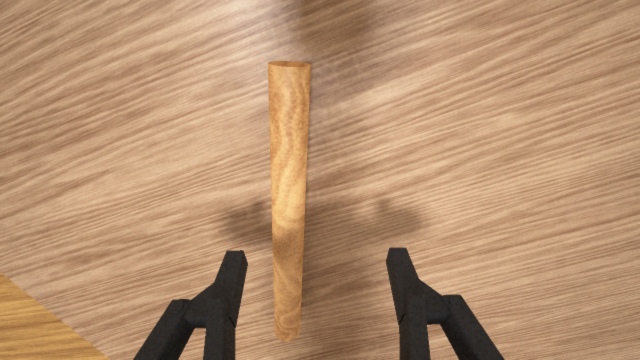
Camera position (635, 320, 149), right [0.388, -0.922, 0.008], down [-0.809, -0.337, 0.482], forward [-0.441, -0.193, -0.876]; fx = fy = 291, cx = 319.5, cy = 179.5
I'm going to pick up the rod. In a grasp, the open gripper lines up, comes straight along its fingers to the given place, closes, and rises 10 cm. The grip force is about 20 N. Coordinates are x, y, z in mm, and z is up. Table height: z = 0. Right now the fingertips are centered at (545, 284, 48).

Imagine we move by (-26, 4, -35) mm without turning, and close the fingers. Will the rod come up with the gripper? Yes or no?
Yes

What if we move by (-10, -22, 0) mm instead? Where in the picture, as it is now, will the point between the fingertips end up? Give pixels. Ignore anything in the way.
(350, 282)

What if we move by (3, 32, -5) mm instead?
(254, 224)

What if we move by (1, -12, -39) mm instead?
(336, 213)
